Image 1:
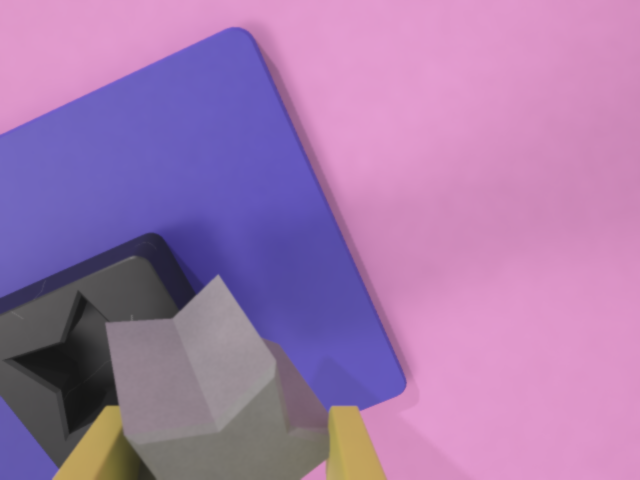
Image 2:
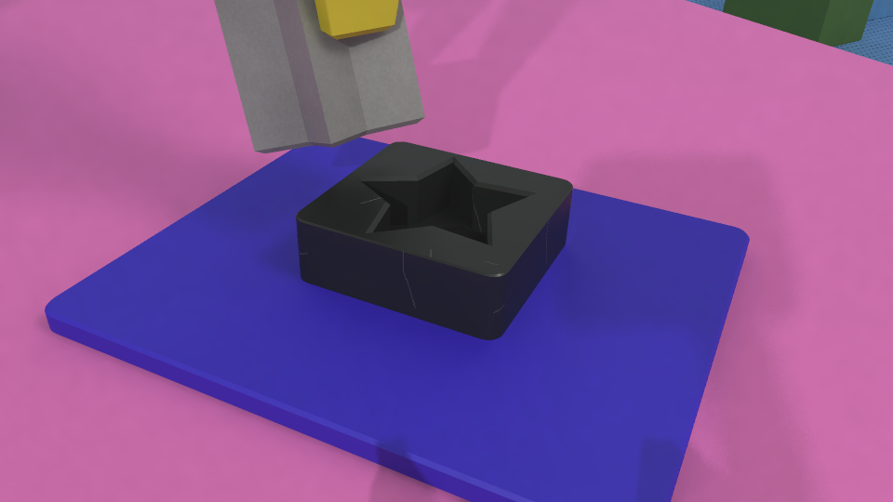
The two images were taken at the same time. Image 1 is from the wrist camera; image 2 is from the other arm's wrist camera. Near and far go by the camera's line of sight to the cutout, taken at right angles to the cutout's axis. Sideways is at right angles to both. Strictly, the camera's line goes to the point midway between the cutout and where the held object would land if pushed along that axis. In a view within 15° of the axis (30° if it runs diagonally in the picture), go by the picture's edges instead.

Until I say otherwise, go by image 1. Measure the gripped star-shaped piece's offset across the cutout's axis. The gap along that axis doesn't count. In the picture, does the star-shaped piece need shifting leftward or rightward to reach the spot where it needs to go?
It needs shifting leftward.

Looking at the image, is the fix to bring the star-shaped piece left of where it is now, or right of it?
The fix is to bring it left.

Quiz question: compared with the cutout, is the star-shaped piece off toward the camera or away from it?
Toward it

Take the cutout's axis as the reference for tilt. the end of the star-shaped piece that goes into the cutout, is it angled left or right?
left

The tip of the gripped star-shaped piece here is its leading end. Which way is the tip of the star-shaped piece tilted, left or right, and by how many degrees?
Left, 18.3 degrees

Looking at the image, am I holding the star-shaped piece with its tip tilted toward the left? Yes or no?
Yes

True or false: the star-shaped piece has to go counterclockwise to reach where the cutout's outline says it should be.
True.

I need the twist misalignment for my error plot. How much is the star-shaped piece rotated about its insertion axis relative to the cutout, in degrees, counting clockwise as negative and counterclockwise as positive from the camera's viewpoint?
-26.4°
